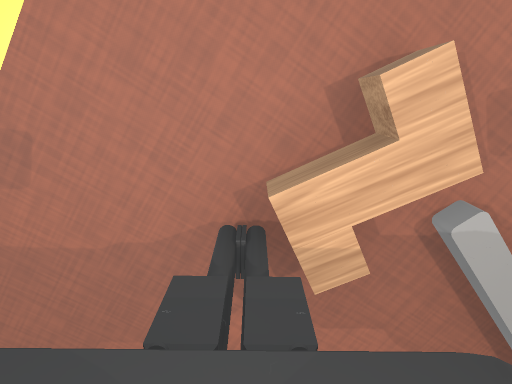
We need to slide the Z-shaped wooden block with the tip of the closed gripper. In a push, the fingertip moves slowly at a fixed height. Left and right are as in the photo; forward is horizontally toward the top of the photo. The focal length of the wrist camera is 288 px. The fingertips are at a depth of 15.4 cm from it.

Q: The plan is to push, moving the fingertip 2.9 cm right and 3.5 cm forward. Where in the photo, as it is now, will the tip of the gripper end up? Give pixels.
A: [299, 178]

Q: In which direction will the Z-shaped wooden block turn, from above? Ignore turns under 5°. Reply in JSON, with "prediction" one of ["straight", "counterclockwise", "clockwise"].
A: {"prediction": "clockwise"}

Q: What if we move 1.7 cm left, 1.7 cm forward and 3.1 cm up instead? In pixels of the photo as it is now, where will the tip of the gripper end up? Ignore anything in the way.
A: [198, 242]
